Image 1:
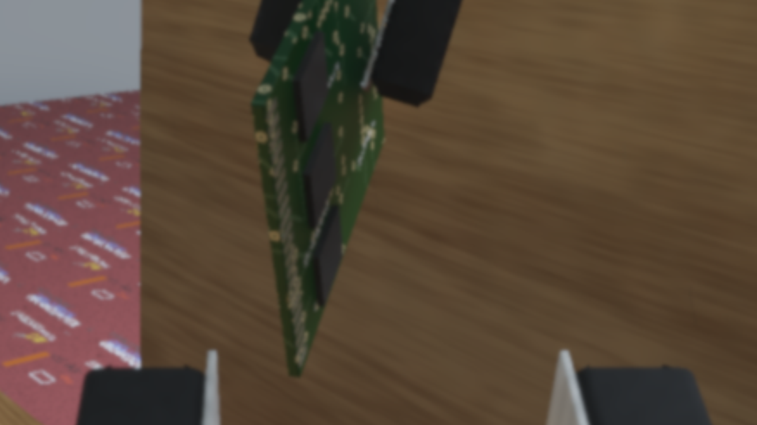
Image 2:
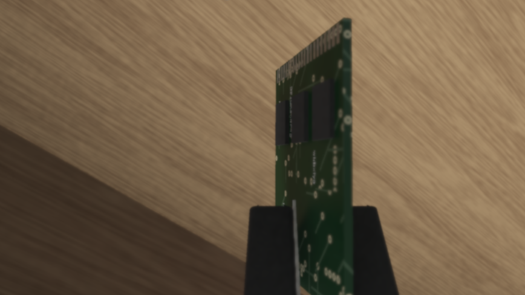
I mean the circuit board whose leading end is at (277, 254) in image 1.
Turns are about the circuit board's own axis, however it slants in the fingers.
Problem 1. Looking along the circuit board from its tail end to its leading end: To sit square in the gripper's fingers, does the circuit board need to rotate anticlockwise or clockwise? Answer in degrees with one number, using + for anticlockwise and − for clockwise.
15.1

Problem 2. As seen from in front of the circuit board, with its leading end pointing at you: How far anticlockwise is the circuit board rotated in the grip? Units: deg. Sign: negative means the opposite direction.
15.1

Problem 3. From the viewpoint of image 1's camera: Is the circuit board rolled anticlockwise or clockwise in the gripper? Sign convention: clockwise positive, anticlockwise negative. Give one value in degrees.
-15.1

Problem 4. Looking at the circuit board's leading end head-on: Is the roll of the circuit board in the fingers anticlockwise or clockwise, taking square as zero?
anticlockwise
